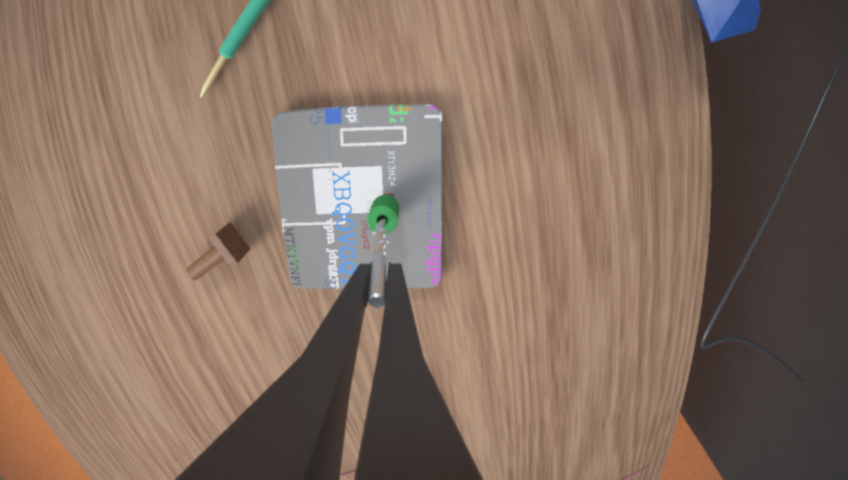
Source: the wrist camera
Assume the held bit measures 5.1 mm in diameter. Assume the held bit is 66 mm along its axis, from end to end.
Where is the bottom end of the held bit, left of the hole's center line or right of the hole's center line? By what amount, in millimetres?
0.0 mm
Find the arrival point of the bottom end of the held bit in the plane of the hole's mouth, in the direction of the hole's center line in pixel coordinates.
(382, 220)
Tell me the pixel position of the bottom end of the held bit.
(381, 223)
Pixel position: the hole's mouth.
(382, 220)
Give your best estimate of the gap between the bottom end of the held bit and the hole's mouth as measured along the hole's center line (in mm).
4.5
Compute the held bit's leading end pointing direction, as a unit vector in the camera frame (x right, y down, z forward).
[-0.06, -0.39, 0.92]
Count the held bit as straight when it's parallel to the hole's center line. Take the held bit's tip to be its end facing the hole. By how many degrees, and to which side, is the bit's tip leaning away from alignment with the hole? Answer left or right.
3 degrees, left
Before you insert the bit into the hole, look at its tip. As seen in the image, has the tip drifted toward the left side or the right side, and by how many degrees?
The left side, 3 degrees
